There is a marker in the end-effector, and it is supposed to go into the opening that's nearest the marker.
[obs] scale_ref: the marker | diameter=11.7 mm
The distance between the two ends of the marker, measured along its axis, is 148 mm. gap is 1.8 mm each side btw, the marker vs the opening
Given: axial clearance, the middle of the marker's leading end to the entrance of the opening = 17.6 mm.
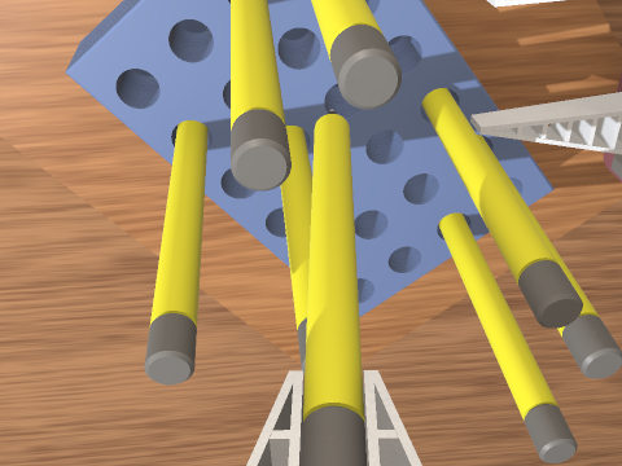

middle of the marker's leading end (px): [332, 110]
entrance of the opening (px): [344, 101]
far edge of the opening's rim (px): [349, 118]
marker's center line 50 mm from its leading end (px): [332, 187]
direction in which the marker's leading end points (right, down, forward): [0.00, -0.60, 0.80]
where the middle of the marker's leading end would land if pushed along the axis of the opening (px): [326, 90]
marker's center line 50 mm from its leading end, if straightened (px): [353, 186]
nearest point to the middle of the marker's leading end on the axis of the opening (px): [351, 122]
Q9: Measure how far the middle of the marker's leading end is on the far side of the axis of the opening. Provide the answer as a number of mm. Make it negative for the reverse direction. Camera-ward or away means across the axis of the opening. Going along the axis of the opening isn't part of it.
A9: -6
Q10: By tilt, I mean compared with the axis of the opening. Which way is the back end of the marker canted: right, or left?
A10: It's canted left.
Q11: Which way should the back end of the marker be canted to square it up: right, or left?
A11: It should be canted right.
